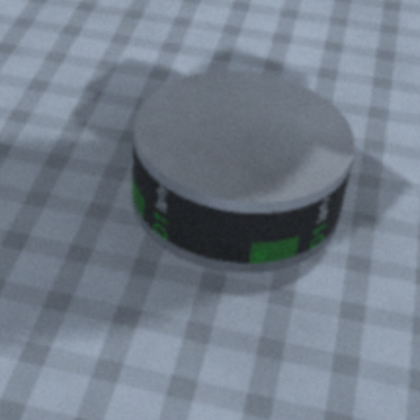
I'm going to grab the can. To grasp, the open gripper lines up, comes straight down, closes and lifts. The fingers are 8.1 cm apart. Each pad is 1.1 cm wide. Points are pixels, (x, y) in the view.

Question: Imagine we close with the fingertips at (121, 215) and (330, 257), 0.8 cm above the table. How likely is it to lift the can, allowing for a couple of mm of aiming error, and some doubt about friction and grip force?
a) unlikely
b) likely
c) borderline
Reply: c
